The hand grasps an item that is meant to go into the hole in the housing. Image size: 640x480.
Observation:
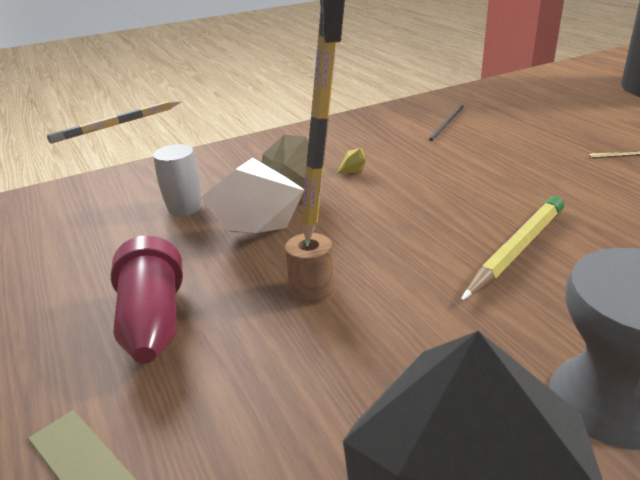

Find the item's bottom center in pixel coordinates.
[307, 245]
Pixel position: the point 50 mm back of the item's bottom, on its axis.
[316, 147]
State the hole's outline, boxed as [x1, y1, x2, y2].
[297, 239, 319, 250]
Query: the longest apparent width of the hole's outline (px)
22 px
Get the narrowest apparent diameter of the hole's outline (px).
12 px
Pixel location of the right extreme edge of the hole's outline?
[319, 244]
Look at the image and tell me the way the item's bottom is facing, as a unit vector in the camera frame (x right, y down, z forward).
[-0.10, 0.87, 0.49]
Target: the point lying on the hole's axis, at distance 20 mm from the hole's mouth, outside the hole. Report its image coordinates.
[305, 208]
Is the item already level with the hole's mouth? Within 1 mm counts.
Yes
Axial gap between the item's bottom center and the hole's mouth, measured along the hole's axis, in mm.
0.2 mm
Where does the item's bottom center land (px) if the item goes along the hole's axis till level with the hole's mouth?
[307, 245]
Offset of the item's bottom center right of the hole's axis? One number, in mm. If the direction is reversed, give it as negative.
-0.7
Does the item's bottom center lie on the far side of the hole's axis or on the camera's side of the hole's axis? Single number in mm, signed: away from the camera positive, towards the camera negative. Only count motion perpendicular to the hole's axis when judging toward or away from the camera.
-0.9
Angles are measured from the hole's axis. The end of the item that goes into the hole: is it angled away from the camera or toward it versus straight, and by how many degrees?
Toward the camera, 2°
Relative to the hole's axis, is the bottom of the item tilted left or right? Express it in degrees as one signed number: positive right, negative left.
-9
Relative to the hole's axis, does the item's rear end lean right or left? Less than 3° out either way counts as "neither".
Right
